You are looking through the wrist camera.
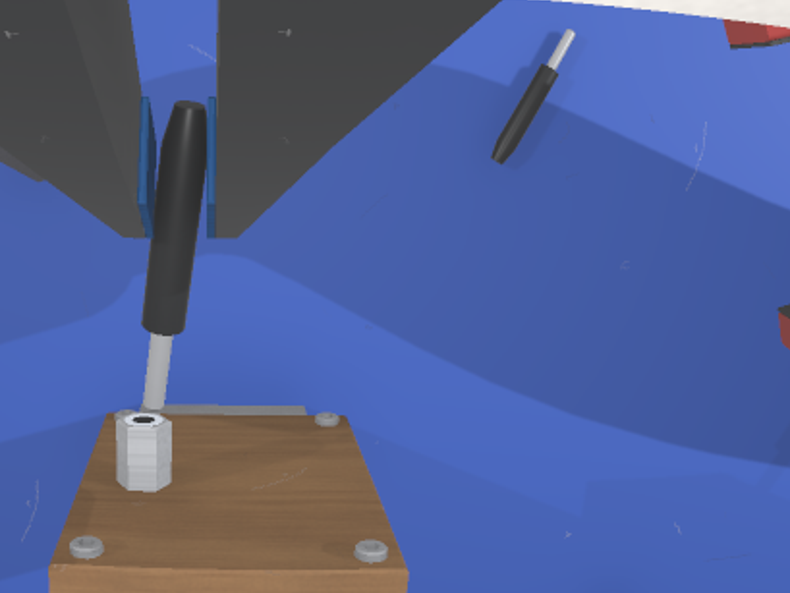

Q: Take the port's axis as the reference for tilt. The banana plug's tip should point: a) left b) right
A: b
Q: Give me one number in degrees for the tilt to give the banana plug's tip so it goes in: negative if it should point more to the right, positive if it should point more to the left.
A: -5.8°
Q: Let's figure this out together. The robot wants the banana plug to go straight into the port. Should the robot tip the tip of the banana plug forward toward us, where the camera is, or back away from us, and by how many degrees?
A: Forward toward us, 16.1 degrees.
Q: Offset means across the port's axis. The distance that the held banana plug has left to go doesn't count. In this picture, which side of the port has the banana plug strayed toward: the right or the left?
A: It has strayed toward the right.
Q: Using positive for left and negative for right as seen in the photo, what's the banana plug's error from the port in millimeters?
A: -1.8 mm
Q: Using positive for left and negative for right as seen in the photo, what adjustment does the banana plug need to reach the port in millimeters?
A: +1.8 mm
